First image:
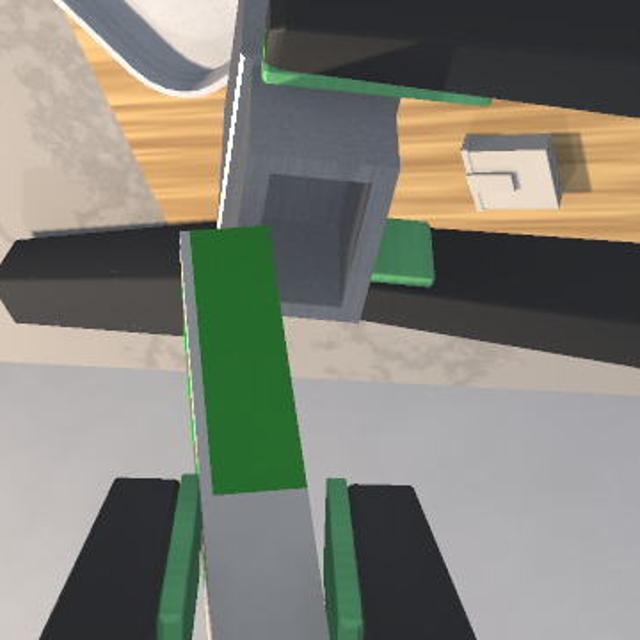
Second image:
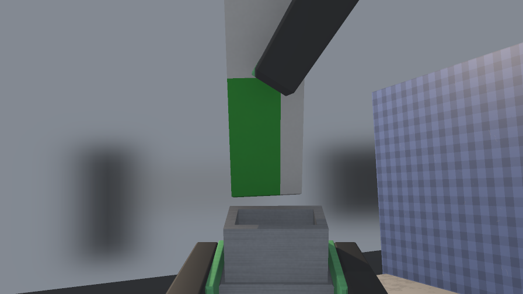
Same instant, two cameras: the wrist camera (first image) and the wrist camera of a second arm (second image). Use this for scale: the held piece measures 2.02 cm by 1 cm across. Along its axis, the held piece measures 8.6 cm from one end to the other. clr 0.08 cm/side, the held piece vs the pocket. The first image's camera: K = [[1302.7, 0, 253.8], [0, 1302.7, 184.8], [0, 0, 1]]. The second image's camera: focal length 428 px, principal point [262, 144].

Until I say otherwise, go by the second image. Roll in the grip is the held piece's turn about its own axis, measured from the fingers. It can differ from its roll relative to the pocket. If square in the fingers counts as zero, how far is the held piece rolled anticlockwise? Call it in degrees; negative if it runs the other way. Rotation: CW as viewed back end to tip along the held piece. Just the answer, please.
0
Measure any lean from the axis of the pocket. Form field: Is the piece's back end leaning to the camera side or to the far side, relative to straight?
The back end leans 7° to the camera side.
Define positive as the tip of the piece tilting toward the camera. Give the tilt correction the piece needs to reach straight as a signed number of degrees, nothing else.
7
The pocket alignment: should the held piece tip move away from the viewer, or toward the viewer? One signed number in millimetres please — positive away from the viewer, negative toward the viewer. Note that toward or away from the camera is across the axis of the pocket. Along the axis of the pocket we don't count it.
-9.4
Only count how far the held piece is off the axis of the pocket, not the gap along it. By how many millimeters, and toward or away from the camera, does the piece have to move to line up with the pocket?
9.4 mm toward the camera.
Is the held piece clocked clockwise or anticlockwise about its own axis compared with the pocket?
Anticlockwise
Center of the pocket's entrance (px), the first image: [307, 243]
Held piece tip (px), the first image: [224, 283]
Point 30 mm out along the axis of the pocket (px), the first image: [308, 458]
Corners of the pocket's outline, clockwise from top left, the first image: [269, 173], [372, 183], [341, 307], [248, 298]
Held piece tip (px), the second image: [265, 189]
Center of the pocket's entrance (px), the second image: [275, 216]
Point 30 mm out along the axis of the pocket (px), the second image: [274, 109]
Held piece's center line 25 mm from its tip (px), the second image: [264, 107]
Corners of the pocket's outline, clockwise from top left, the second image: [238, 209], [313, 209], [317, 224], [234, 224]
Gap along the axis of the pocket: 4.8 mm
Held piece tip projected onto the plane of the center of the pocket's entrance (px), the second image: [265, 204]
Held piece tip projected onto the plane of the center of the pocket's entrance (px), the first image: [226, 253]
